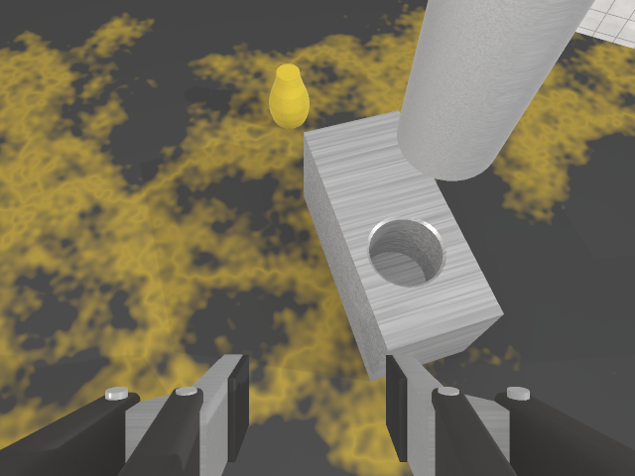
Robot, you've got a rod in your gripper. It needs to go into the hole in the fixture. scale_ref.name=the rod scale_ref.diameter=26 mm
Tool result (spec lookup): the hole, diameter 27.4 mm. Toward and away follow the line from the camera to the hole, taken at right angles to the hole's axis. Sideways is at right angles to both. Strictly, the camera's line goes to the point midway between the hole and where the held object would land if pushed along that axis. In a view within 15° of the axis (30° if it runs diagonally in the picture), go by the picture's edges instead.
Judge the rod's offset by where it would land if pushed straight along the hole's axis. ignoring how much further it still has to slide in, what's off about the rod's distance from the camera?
it's too far
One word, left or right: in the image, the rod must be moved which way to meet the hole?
right
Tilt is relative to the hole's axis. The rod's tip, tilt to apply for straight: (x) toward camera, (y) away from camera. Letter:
x
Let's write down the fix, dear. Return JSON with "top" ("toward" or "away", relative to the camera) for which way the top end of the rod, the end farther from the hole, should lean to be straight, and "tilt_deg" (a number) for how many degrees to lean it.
{"top": "away", "tilt_deg": 7}
